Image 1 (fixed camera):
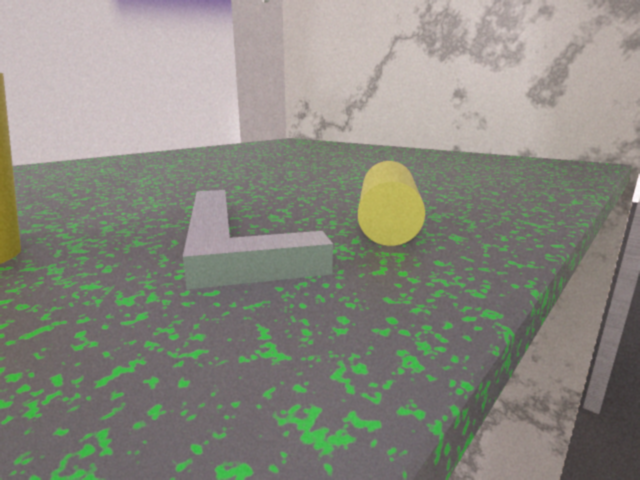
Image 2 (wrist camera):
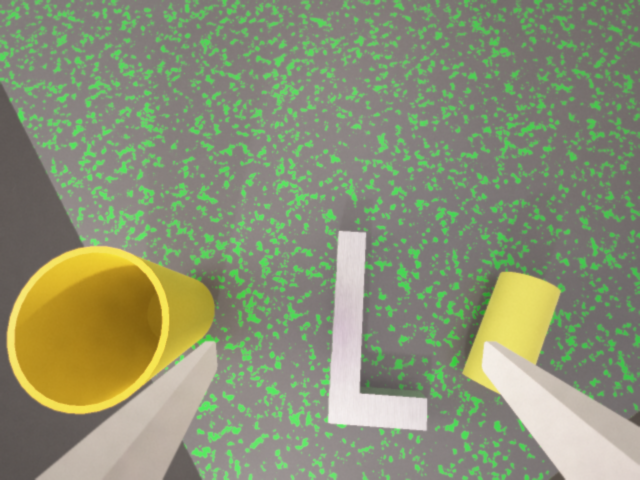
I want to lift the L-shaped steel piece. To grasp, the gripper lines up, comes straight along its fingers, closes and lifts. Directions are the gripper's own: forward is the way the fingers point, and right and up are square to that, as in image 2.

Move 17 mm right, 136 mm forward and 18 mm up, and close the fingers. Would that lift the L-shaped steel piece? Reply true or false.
false

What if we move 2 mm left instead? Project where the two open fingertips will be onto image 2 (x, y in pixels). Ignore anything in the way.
(211, 354) and (477, 354)

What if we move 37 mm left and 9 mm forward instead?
(135, 341) and (381, 341)

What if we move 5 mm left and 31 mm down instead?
(210, 424) and (464, 424)

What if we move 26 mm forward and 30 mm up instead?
(232, 261) and (458, 260)

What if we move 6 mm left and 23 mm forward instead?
(220, 326) and (442, 326)

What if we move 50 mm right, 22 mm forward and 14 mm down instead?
(342, 355) and (564, 355)

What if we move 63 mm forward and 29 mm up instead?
(251, 246) and (429, 245)

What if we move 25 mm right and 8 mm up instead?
(281, 335) and (552, 335)
